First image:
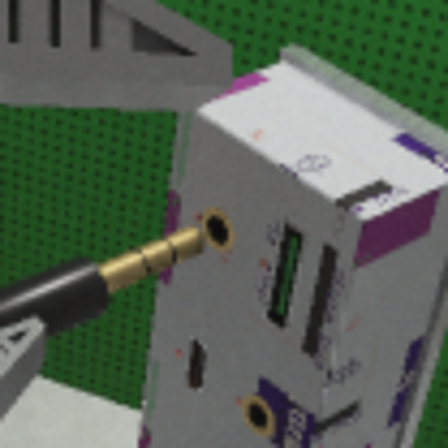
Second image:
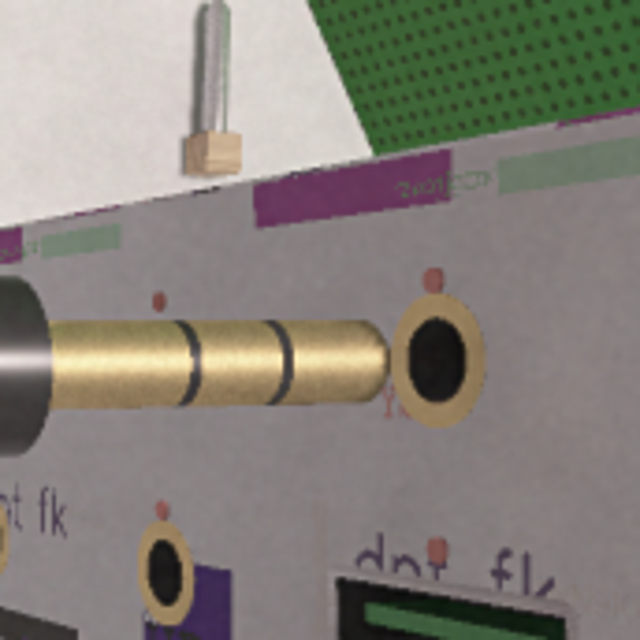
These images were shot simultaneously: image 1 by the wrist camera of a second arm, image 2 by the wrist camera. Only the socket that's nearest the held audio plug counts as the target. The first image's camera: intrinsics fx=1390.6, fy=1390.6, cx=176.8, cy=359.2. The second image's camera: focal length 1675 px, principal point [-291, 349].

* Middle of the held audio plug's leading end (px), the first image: [197, 238]
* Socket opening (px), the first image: [217, 230]
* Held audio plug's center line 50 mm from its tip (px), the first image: [8, 320]
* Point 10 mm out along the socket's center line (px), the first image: [183, 244]
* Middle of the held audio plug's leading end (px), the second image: [371, 361]
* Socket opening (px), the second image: [436, 360]
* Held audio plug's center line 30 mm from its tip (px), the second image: [9, 366]
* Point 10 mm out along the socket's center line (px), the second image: [324, 361]
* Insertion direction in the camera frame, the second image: [0.96, -0.01, 0.28]
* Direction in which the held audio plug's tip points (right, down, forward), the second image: [0.96, -0.01, 0.28]
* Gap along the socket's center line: 5.8 mm
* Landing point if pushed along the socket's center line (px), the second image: [436, 360]
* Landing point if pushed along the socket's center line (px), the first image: [217, 230]

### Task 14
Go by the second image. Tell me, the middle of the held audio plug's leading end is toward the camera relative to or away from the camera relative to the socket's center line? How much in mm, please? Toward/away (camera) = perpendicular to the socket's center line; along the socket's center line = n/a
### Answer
0.0 mm
